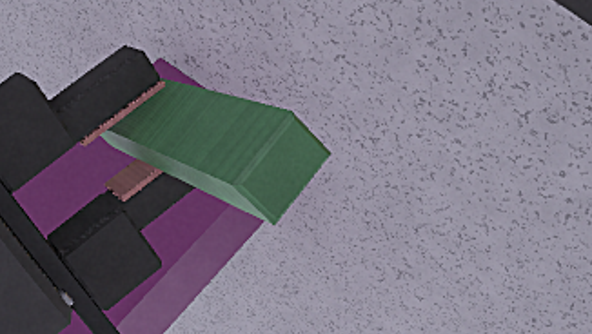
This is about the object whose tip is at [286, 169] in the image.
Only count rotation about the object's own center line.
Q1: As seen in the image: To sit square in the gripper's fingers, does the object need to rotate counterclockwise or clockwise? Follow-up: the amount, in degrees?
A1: clockwise, 13 degrees
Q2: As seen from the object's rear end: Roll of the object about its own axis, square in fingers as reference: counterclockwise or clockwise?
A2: clockwise
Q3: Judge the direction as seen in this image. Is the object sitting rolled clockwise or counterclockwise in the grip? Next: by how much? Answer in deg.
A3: counterclockwise, 13 degrees
